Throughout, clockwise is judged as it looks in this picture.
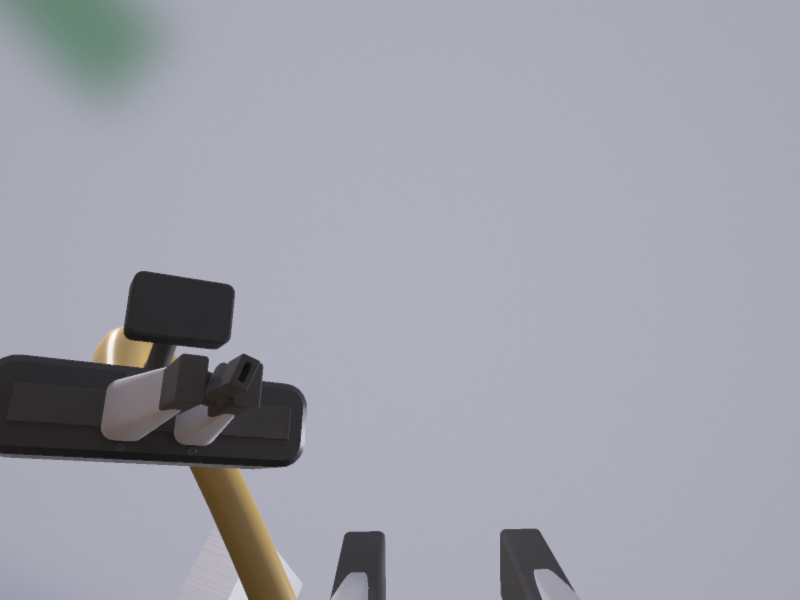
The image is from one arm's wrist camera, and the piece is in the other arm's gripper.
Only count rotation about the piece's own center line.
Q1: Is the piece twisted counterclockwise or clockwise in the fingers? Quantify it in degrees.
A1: clockwise, 19 deg
